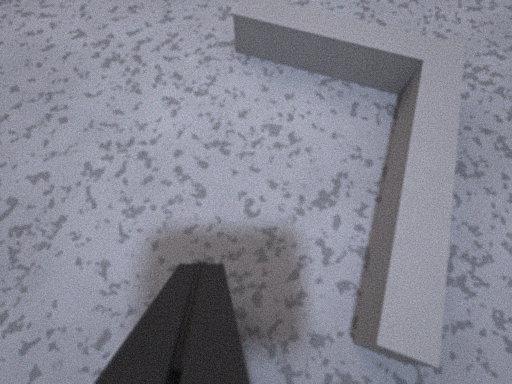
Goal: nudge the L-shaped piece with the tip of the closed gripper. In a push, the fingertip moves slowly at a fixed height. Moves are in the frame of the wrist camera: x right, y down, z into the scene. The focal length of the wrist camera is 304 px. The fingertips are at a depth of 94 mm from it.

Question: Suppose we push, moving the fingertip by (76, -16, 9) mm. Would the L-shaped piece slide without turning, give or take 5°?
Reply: No.

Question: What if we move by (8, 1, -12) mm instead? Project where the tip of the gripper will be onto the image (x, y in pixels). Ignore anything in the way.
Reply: (225, 289)

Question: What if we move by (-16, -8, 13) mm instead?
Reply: (165, 240)
